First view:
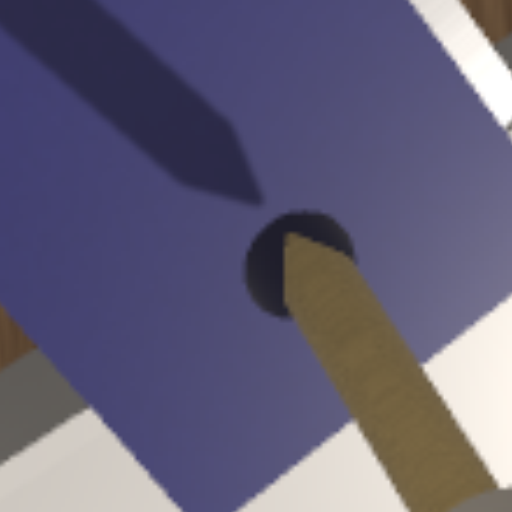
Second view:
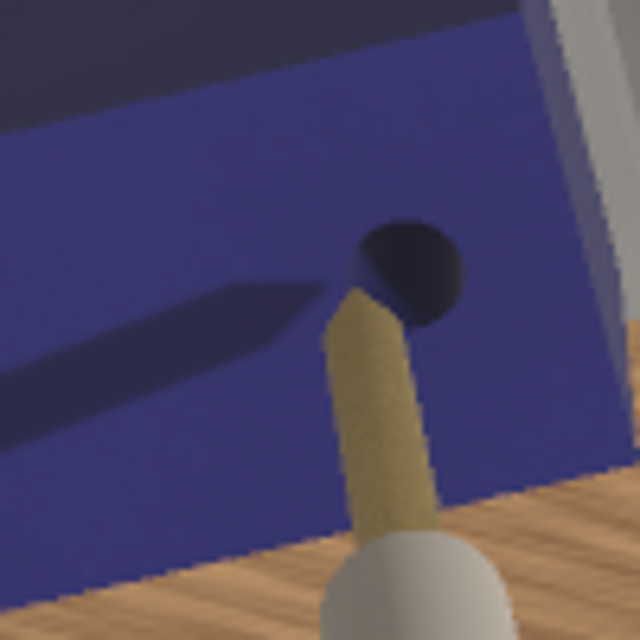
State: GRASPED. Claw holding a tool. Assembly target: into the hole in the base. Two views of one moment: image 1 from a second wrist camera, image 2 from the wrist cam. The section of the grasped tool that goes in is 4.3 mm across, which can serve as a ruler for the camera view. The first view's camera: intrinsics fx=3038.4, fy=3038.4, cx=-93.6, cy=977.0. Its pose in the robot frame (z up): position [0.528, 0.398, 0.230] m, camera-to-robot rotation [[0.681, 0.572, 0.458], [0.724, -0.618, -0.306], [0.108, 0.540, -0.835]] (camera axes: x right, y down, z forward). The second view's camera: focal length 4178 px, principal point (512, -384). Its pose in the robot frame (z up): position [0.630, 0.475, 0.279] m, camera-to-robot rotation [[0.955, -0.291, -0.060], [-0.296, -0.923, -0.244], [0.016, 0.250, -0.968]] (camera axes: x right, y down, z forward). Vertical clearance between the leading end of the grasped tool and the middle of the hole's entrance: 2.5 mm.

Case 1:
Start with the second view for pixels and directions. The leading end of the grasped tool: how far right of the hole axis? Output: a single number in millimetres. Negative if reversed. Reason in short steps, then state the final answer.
Tip at (354, 293), hole at (406, 275)
Gap along the axis ≈ 2.5 mm
Pushed straight in, it lands at (355, 275)
Its miss has a component of 50.6 px left
Scale that way ≈ 18.12 px/mm
Offset = 50.6 / 18.12 = 2.8 mm
Answer: -2.8
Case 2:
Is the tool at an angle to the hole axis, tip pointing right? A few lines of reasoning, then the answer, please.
Tip at (354, 293)
30 mm back along its center line: (400, 542)
If it were straight, that would be at (341, 549)
The difference has a component of 58.3 px right
At about 20.97 px/mm, that's 58.3 / 20.97 = 2.8 mm
Its back end leans asin(2.8 / 30) = 5° that way, so its tip points left
Answer: no
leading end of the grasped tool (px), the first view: (291, 238)
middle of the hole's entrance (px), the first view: (299, 265)
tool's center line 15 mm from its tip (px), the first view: (364, 356)
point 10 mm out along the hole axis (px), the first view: (339, 328)
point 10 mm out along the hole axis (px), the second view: (404, 351)
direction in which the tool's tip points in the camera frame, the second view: [-0.11, -0.24, 0.96]
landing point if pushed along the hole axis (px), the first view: (281, 223)
